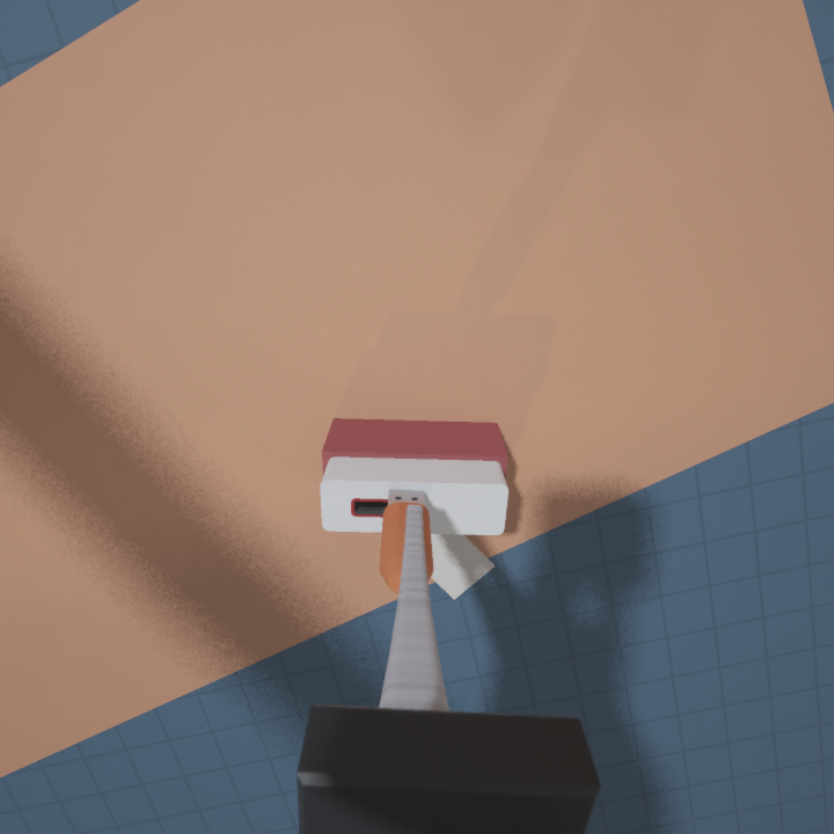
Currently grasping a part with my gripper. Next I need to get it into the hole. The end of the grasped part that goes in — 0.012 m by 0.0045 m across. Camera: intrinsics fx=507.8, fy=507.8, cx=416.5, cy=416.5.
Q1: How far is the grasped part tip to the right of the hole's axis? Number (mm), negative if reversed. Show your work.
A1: Tip at [406, 495], hole at [372, 508]
Gap along the axis ≈ 0.3 mm
Pushed straight in, it lands at [406, 494]
Its miss has a component of 32.1 px right
Scale that way ≈ 2.94 px/mm
Offset = 32.1 / 2.94 = 10.9 mm
Final answer: 10.9
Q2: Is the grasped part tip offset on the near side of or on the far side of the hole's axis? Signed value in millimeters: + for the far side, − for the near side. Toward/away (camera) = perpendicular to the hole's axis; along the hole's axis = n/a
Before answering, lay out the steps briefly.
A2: Tip at [406, 495], hole at [372, 508]
Gap along the axis ≈ 0.3 mm
Pushed straight in, it lands at [406, 494]
Its miss has a component of 16.1 px to the near side
Scale that way ≈ 2.52 px/mm
Offset = 16.1 / 2.52 = 6.4 mm
Final answer: -6.4
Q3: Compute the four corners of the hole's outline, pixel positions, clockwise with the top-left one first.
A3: [354, 501], [391, 501], [391, 514], [354, 513]
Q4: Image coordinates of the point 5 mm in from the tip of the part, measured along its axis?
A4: [406, 503]
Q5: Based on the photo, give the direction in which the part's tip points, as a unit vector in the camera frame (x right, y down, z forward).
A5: [-0.02, -0.39, 0.92]
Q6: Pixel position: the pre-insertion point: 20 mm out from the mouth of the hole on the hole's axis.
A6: [367, 543]
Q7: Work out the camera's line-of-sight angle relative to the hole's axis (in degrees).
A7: 33
